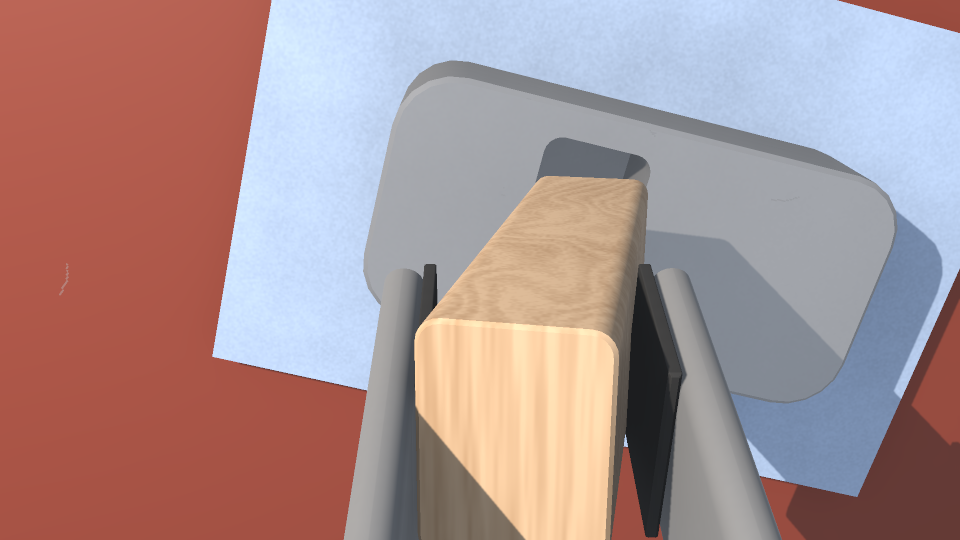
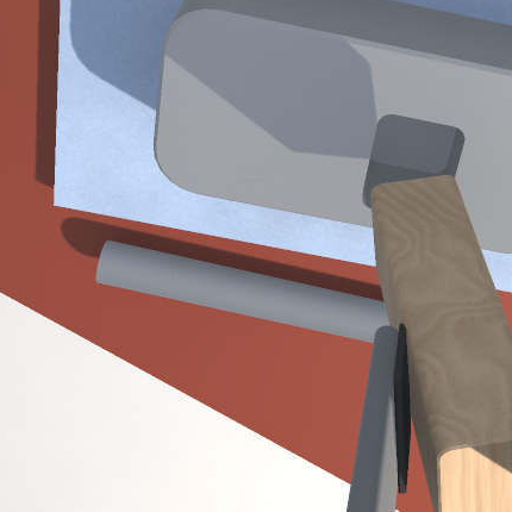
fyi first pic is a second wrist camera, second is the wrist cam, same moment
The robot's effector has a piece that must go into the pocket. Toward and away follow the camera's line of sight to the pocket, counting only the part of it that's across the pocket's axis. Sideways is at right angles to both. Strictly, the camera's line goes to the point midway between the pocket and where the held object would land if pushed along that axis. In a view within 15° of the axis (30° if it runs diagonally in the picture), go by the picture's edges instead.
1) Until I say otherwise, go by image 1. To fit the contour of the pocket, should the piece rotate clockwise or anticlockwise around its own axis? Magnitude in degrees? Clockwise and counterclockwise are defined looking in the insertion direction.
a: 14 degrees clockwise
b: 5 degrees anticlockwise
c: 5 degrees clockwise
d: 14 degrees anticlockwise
a
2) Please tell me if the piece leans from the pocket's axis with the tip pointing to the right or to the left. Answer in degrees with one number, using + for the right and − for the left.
+10
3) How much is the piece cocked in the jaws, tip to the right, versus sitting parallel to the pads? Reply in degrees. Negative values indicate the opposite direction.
+12
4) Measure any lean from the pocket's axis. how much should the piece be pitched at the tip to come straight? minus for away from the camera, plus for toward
+8°
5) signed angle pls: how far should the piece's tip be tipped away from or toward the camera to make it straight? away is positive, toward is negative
-8°
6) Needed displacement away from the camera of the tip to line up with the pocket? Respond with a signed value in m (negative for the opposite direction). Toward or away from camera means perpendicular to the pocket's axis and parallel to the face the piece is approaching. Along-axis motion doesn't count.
+0.0007
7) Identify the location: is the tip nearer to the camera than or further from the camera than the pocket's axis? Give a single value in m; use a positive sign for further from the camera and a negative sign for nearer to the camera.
-0.0007
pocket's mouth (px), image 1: [582, 214]
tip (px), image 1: [588, 250]
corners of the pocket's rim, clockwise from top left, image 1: [548, 133], [655, 159], [613, 290], [512, 266]
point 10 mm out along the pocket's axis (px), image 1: [589, 231]
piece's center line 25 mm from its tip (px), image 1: [568, 302]
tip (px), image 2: [415, 224]
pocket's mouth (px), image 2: [412, 169]
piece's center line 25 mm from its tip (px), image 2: [440, 310]
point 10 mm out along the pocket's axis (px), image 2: [410, 195]
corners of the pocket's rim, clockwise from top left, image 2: [380, 111], [468, 129], [442, 222], [359, 206]
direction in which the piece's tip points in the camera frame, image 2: [-0.18, -0.58, 0.80]
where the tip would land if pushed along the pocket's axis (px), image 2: [418, 169]
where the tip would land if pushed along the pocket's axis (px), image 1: [574, 213]
